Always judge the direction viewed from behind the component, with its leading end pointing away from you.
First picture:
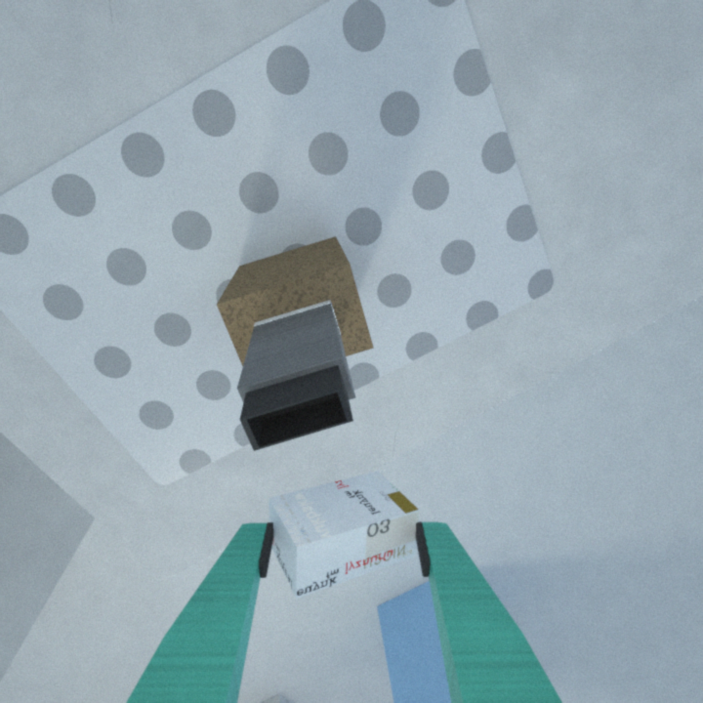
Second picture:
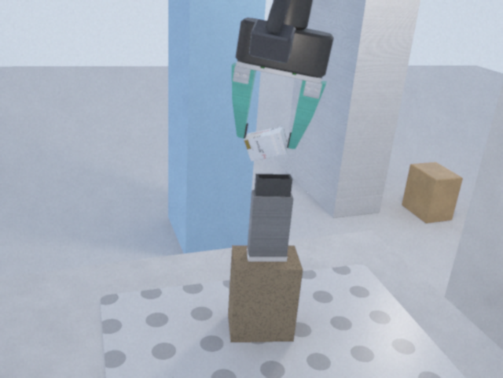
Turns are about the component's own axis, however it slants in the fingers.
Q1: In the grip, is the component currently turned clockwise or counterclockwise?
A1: clockwise
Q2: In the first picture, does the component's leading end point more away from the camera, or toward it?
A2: away
